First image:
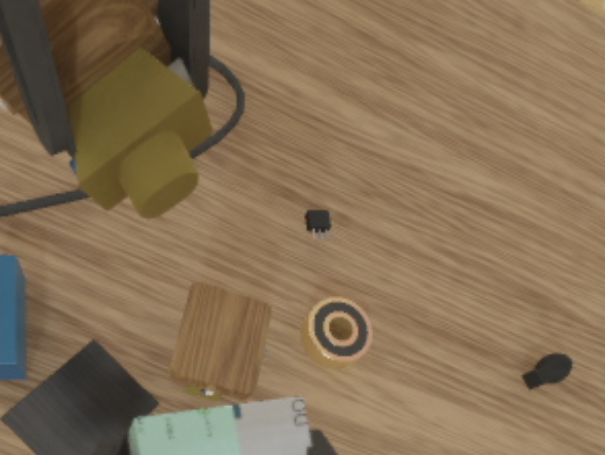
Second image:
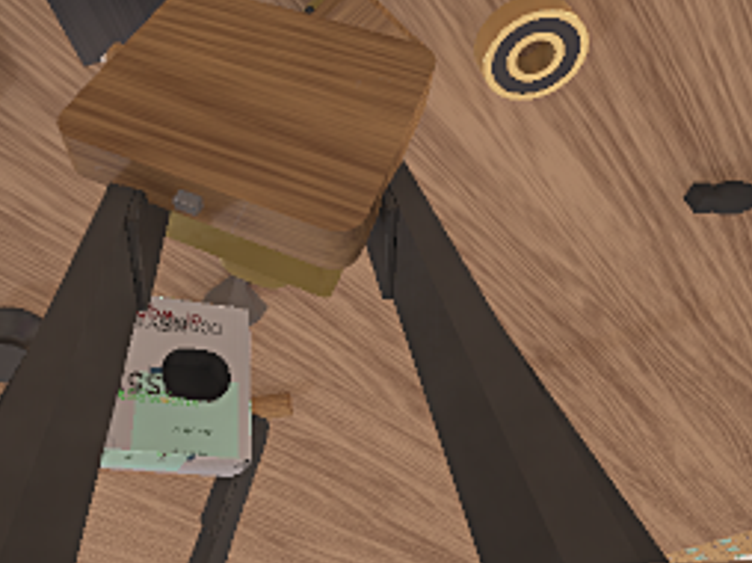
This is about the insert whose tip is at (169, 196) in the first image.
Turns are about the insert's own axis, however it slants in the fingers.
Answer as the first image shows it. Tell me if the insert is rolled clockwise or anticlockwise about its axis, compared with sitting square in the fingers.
Anticlockwise
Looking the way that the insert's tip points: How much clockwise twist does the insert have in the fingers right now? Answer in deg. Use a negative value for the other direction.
27
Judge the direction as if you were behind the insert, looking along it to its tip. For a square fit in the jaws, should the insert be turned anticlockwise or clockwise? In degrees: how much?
Anticlockwise, 27°
